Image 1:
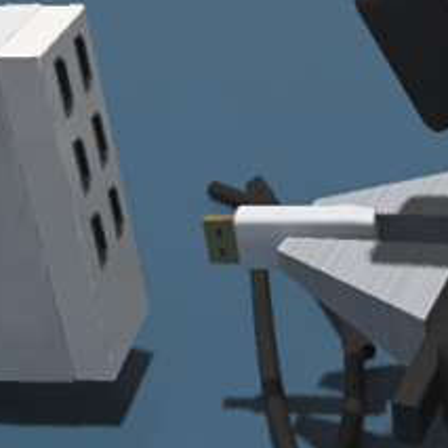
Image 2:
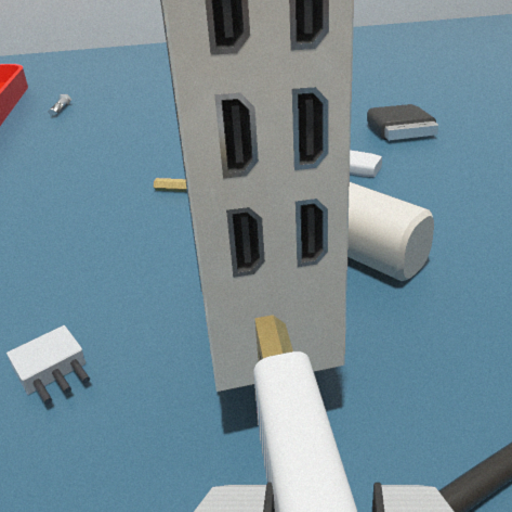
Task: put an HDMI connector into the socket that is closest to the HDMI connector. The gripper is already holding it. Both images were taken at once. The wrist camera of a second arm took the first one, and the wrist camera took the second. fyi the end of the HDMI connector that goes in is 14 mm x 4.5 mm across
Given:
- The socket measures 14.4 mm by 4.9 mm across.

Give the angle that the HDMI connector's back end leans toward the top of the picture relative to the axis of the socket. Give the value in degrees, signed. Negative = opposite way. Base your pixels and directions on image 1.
0.1
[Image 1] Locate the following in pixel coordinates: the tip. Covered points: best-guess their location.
[207, 237]
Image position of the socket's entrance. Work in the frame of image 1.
[99, 238]
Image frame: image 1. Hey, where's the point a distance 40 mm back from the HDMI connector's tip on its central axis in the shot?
[354, 237]
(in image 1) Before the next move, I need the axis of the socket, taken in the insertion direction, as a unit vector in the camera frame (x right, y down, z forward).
[-0.99, 0.03, 0.16]
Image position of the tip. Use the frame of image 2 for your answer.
[271, 349]
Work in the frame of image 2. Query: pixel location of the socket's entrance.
[246, 242]
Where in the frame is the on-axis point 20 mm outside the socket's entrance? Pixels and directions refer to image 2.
[261, 305]
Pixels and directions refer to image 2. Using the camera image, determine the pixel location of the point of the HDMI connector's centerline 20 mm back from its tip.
[300, 470]
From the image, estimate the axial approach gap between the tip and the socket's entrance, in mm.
31 mm
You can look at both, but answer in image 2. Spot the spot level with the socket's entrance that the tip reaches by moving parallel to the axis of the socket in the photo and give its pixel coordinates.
[246, 242]
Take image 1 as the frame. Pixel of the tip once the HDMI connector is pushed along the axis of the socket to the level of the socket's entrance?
[99, 237]
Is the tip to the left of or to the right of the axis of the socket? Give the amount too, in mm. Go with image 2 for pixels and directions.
0 mm
